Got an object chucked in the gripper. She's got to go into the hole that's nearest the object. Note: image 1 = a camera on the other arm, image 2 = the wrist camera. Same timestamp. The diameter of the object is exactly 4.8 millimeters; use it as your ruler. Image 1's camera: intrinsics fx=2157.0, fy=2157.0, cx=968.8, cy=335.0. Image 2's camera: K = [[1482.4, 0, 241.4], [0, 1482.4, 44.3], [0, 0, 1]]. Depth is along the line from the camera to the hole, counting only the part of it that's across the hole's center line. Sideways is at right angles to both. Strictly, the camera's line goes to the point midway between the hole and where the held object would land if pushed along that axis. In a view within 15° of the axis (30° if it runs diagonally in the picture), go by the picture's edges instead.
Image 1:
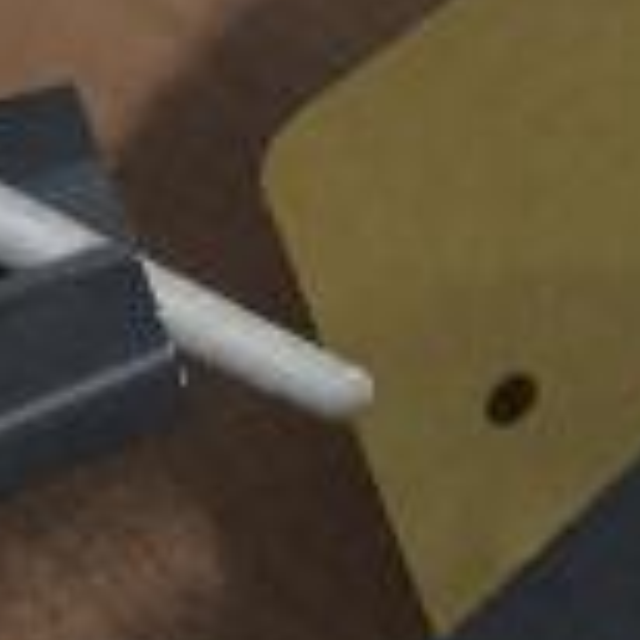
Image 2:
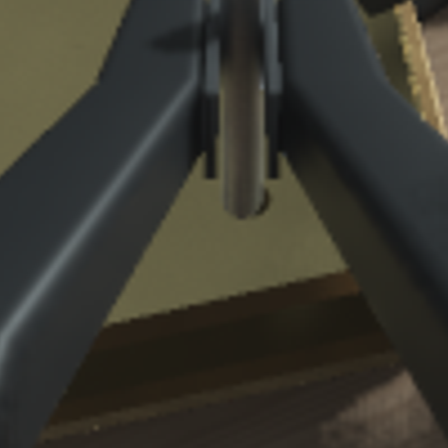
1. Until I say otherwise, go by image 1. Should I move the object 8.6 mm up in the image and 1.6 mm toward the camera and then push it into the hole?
Not yet. Swing the object's back end 7.7° up in the image and 13.4° away from the camera, pivoting on its tip. Then make that move, and push it straight in.
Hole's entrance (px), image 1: (511, 399)
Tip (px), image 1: (347, 396)
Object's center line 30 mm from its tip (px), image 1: (97, 272)
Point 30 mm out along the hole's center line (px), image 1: (289, 200)
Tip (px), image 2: (241, 202)
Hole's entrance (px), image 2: (251, 201)
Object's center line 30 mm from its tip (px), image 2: (241, 54)
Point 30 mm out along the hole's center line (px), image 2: (187, 64)
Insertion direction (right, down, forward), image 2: [0.26, 0.63, 0.73]
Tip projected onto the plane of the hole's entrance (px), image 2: (265, 252)
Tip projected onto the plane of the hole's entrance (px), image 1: (433, 466)
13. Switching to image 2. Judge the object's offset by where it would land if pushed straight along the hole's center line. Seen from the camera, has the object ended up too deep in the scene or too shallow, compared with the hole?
Too shallow
